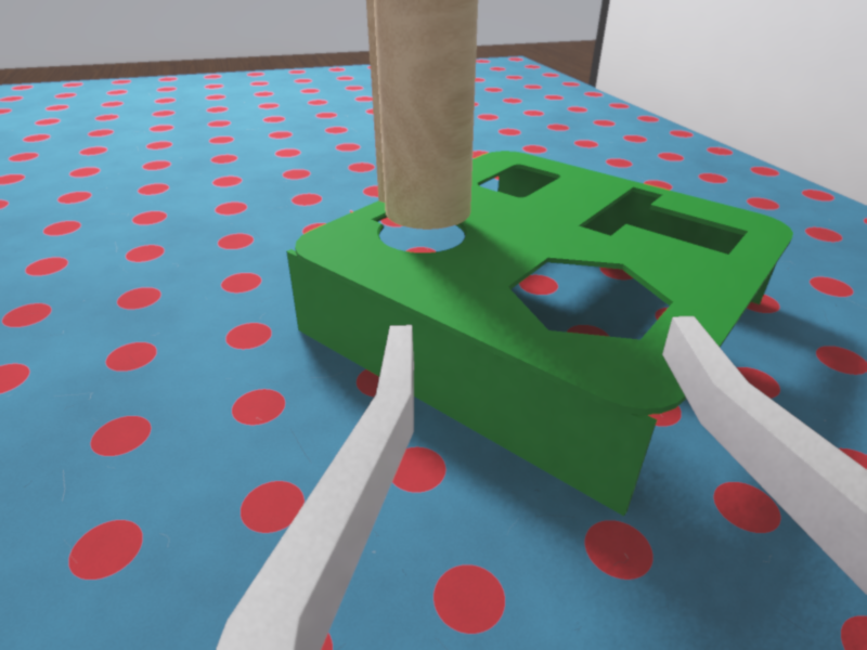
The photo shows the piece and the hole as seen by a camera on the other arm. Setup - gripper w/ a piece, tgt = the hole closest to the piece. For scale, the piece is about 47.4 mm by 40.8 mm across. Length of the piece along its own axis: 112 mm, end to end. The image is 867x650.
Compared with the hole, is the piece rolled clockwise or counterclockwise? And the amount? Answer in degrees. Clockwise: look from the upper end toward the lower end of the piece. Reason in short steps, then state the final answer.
Across its lower end, its midline runs from (390, 199) to (469, 223)
Matched to the hole, that would run from (391, 198) to (468, 224)
So it's rolled about 2° counterclockwise
=> counterclockwise, 2°
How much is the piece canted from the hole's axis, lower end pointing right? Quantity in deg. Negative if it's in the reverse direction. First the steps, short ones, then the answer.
Lower end at (428, 210)
50 mm back along its center line: (427, 102)
If it were straight, that would be at (429, 102)
The difference has a component of 2.0 px left
At about 2.33 px/mm, that's 2.0 / 2.33 = 0.9 mm
Its upper end leans asin(0.9 / 50) = 1° that way, so its lower end points right
=> 1
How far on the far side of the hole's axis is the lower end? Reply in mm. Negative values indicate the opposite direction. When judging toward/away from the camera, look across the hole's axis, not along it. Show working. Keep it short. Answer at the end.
Lower end at (428, 210), hole at (422, 231)
Gap along the axis ≈ 8.9 mm
Pushed straight in, it lands at (428, 227)
Its miss has a component of 3.6 px to the far side
Scale that way ≈ 0.91 px/mm
Offset = 3.6 / 0.91 = 4.0 mm
=> 4.0
